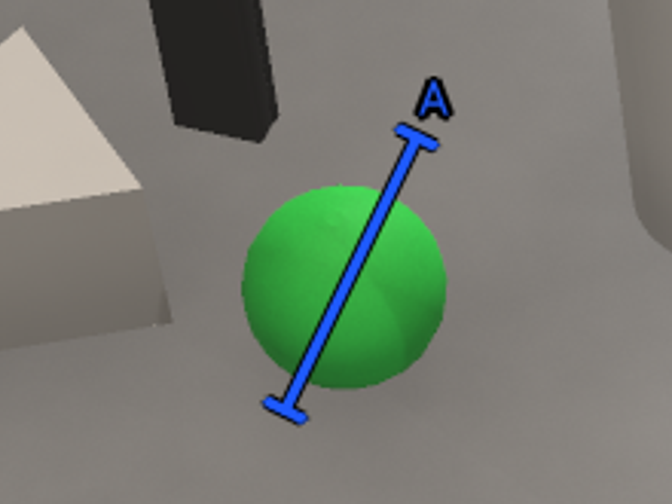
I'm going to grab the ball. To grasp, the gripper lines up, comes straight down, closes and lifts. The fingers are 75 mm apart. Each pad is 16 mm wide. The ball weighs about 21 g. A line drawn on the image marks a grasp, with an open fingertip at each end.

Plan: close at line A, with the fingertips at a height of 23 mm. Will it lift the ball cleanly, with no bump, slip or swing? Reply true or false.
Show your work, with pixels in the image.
Open fingertips: (285, 410) and (416, 137)
Way in: clear.
The fingers overlap it by 18 mm from their tips.
Width at the pads: 39 mm
Once gripped, the pads press on it about 10° from head-on.
Weight: about 21 g
Center of mass: (344, 287), 1 mm horizontally from the middle of where it's gripped
The pads can hold that.
Answer: true
